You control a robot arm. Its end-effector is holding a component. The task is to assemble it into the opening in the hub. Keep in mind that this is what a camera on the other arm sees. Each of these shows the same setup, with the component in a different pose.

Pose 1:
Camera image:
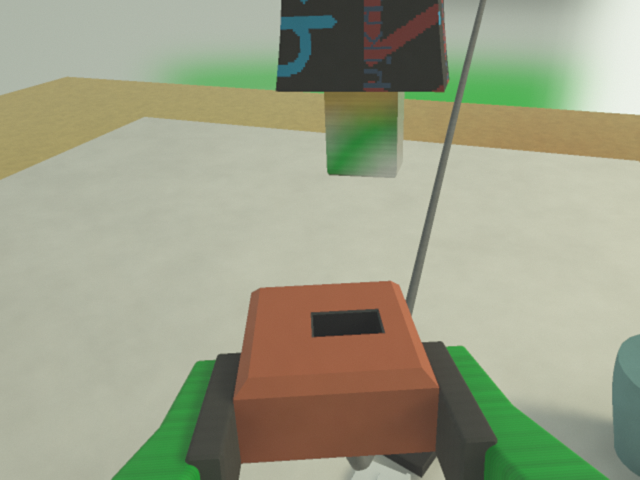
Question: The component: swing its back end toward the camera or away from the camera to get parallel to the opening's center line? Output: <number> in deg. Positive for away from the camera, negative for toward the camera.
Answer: 1

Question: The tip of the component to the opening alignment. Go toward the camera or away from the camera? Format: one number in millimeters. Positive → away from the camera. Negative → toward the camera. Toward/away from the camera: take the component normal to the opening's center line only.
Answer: -4.5
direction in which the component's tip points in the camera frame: [0.04, 0.91, 0.41]

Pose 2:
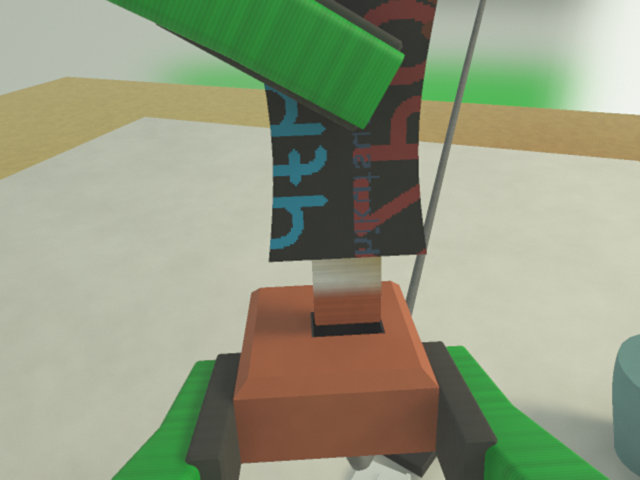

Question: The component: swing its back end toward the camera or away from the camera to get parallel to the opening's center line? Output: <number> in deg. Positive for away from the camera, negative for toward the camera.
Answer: 0

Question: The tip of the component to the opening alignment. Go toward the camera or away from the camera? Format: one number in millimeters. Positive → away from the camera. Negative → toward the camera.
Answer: 0.0
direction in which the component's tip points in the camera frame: [0.03, 0.92, 0.39]

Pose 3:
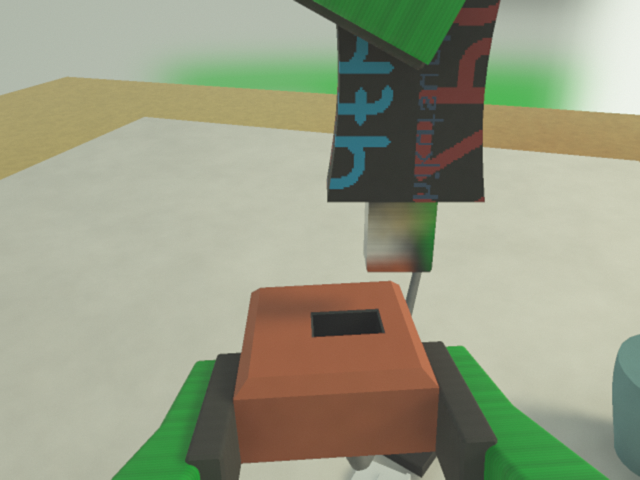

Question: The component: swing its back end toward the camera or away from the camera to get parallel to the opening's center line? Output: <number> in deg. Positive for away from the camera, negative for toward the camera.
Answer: 0

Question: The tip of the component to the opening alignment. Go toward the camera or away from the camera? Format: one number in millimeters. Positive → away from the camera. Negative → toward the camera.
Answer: -5.3
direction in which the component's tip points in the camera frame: [0.00, 0.92, 0.39]

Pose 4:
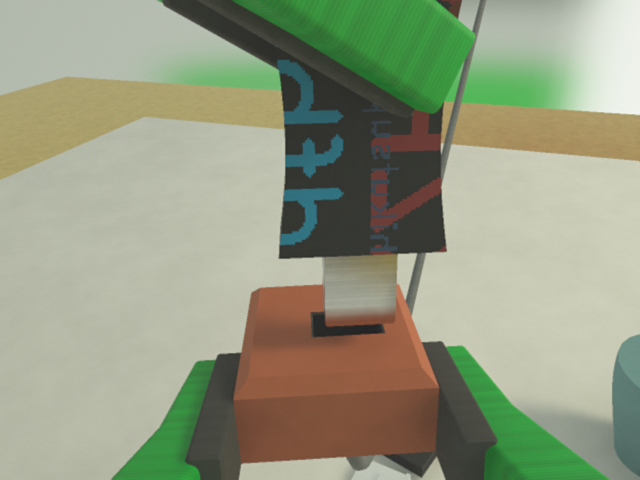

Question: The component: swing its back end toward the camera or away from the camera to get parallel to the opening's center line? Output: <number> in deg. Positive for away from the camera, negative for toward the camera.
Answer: 0

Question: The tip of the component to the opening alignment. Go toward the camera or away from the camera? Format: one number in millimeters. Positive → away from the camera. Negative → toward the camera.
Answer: 4.8
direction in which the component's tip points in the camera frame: [0.02, 0.92, 0.39]

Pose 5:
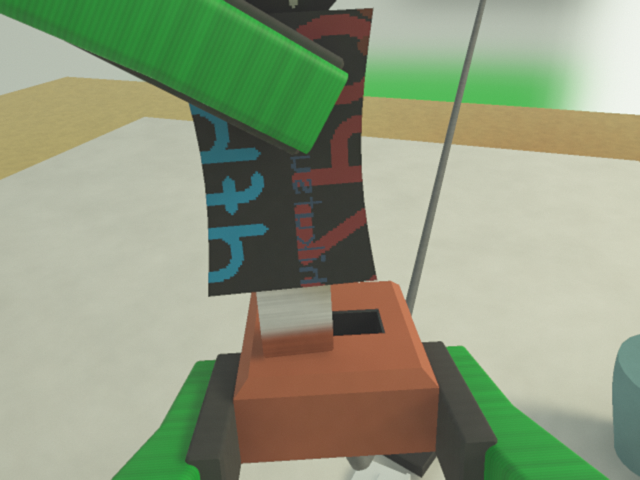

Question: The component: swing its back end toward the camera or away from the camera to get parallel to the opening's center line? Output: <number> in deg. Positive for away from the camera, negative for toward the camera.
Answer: 1

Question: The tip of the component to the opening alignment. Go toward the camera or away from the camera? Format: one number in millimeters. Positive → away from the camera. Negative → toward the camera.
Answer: 6.9
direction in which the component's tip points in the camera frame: [0.05, 0.91, 0.40]

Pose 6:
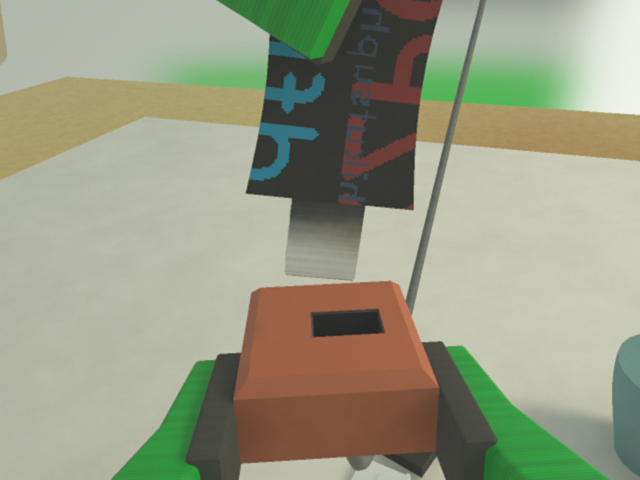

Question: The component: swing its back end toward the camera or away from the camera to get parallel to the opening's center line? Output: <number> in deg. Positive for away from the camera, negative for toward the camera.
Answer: -2

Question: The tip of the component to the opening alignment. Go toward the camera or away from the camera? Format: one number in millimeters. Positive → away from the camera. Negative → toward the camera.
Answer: 2.2
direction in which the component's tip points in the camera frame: [-0.12, 0.93, 0.36]

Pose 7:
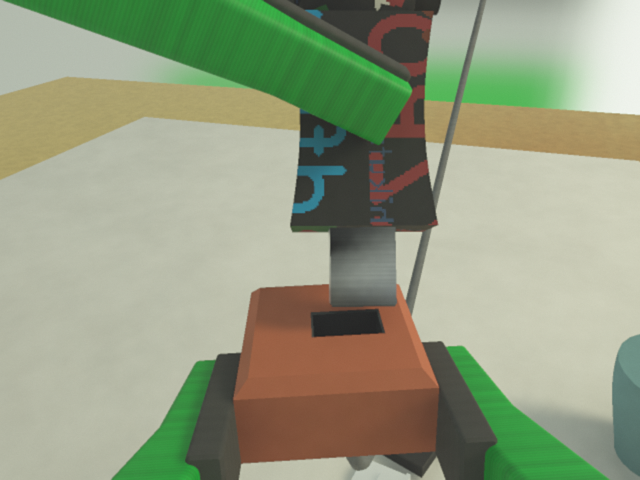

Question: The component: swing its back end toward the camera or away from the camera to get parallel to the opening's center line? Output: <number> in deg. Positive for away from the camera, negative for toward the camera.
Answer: -27

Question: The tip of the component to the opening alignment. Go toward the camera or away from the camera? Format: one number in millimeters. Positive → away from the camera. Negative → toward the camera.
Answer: -0.8
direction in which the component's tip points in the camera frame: [0.01, 1.00, -0.06]

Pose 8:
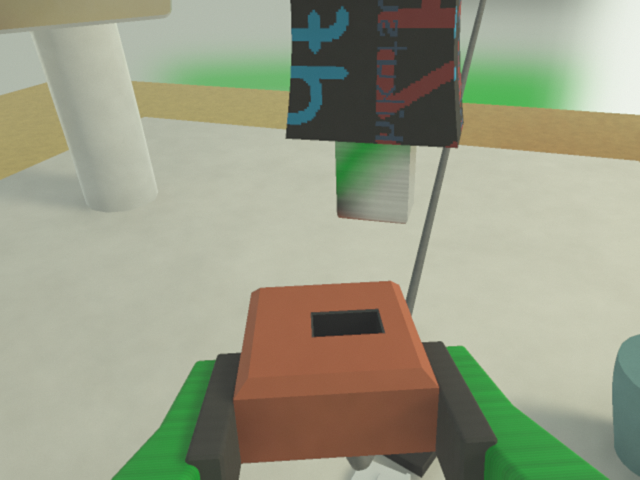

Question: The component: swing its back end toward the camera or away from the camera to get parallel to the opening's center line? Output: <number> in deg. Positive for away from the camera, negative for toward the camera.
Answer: 5

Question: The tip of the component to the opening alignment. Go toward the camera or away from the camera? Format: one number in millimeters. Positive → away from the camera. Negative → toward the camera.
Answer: -0.6
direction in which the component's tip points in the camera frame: [0.03, 0.88, 0.48]
